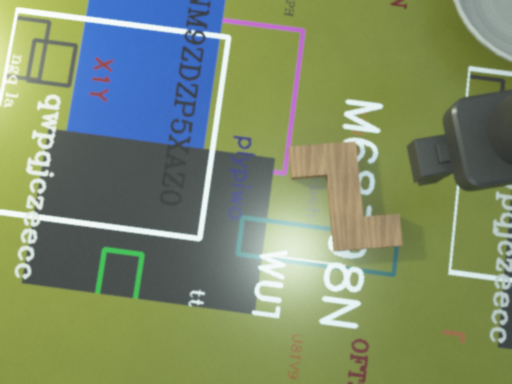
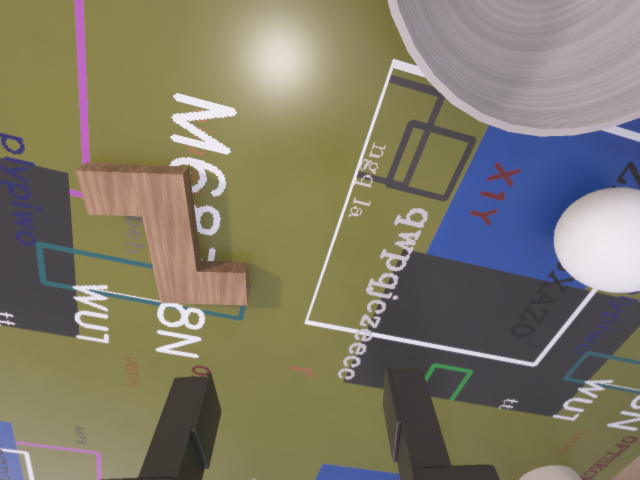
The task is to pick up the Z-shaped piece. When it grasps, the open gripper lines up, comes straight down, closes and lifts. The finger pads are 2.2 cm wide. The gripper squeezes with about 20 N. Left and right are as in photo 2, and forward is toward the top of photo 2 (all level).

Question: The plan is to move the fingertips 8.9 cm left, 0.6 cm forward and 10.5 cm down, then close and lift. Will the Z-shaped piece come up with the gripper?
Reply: Yes

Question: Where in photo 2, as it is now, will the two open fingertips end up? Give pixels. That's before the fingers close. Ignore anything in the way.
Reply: [101, 234] and [205, 230]

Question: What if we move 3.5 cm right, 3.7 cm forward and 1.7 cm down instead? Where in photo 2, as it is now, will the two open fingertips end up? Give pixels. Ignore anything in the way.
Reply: [311, 282] and [484, 275]

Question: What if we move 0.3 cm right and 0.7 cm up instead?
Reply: [220, 408] and [394, 401]
